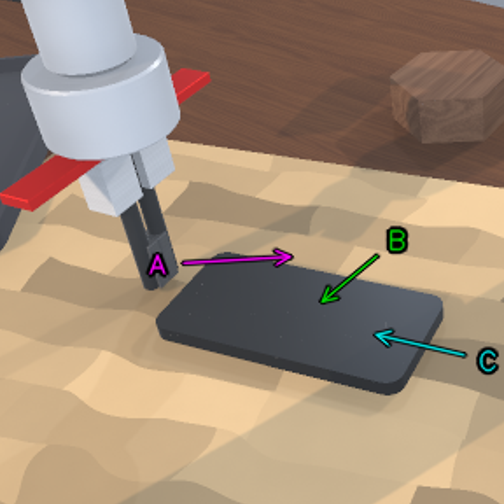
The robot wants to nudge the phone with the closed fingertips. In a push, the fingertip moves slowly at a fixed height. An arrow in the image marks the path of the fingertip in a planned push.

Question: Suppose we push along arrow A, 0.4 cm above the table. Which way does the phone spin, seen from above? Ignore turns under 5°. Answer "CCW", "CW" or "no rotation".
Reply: CW
